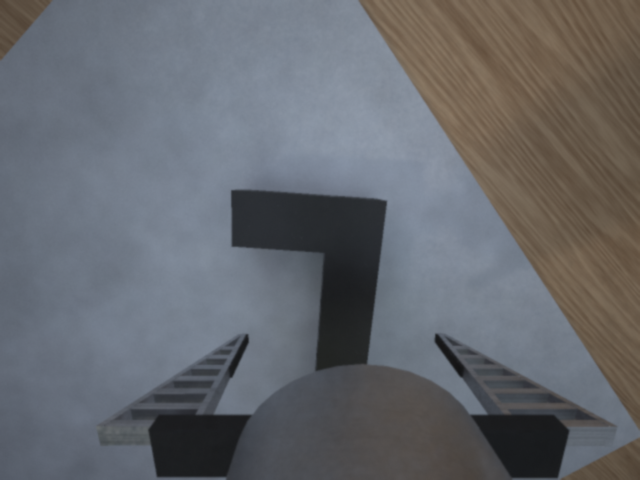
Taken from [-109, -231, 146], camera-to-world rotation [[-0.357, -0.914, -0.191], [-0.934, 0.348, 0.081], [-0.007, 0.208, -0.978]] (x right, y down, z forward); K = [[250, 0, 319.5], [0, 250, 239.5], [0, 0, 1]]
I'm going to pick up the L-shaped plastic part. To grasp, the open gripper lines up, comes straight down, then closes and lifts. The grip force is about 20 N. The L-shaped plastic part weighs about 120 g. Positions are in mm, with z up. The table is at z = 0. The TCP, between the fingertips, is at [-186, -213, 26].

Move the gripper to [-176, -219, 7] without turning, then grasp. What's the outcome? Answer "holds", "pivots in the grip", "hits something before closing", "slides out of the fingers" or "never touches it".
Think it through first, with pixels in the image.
Open fingertips: [261, 301] and [426, 300]
Their height above the table: 7 mm
Way in: clear.
The fingers overlap it by 18 mm from their tips.
Width at the pads: 27 mm
Once gripped, the pads press on it about 5° from head-on.
Weight: about 120 g
Center of mass: [329, 304], 7 mm horizontally from the middle of where it's gripped
The pads can hold that.
Answer: holds

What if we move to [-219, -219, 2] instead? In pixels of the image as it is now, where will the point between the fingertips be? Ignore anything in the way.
[364, 356]
